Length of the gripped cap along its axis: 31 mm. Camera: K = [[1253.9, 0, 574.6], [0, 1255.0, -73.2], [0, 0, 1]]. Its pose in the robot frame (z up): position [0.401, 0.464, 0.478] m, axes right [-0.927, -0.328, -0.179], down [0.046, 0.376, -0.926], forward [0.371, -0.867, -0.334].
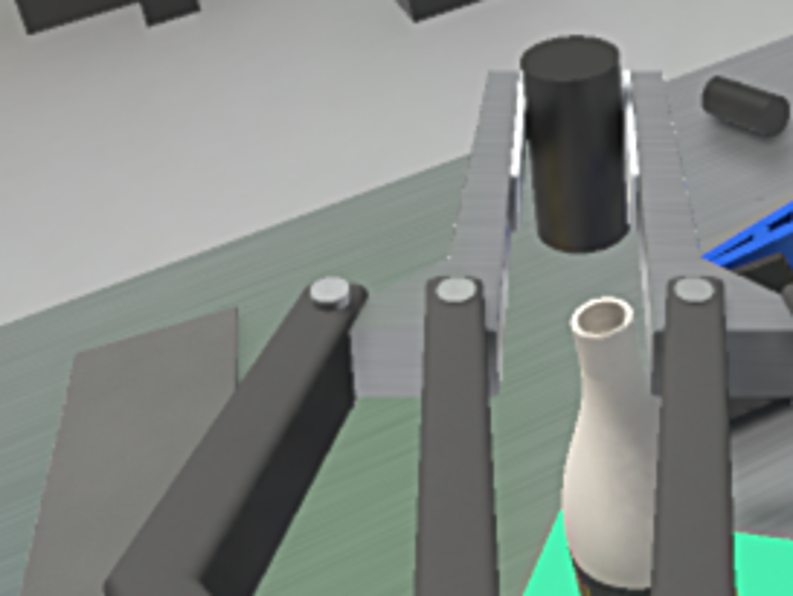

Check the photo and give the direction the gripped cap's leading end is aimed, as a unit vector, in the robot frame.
[0.11, 0.02, -0.99]
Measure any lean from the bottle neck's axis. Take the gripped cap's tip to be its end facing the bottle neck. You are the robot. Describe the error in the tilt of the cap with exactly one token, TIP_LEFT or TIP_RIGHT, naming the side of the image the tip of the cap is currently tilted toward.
TIP_LEFT
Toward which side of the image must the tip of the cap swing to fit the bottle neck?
Right
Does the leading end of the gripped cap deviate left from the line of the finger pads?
no
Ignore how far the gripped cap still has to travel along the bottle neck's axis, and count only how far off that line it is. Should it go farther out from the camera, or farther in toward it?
Farther out from the camera, 8.9 mm.
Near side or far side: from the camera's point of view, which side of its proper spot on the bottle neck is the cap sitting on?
Near side
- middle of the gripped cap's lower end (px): (583,227)
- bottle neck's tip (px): (601,317)
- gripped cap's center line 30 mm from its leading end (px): (570,65)
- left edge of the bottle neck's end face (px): (571,323)
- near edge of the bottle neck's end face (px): (605,336)
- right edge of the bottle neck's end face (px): (631,310)
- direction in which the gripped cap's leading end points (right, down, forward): [0.07, 0.93, 0.35]
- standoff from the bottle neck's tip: 24.7 mm
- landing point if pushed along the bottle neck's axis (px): (609,348)
